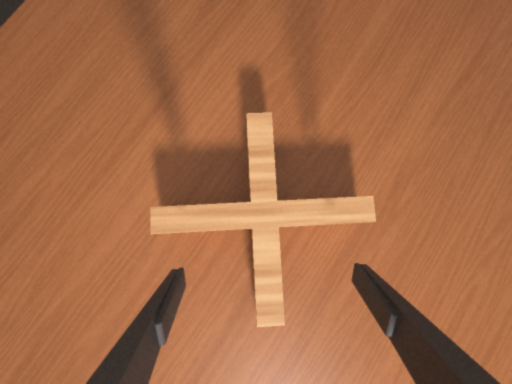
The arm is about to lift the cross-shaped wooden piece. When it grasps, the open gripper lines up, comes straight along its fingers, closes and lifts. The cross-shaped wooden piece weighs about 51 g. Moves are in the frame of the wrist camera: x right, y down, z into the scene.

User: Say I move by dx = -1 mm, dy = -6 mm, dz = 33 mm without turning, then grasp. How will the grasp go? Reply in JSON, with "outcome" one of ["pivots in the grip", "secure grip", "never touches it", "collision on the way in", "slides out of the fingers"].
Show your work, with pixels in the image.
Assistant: Open fingertips: (201, 246) and (328, 243)
Their height above the table: 13 mm
Way in: clear.
The fingers overlap it by 13 mm from their tips.
Width at the pads: 15 mm
Once gripped, the pads press on it head-on.
Weight: about 51 g
Center of mass: (263, 214)
The pads can hold that.
Answer: {"outcome": "secure grip"}
